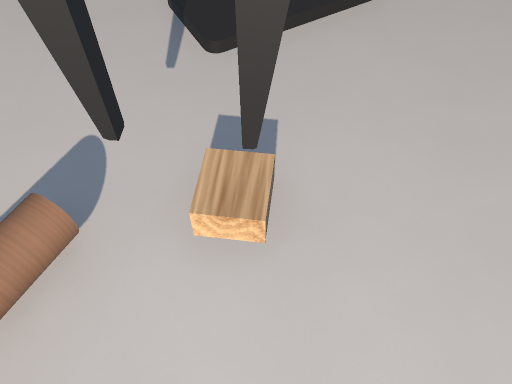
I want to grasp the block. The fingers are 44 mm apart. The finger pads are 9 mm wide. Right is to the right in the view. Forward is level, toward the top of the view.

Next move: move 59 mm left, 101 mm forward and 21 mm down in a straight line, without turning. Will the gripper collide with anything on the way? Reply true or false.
false
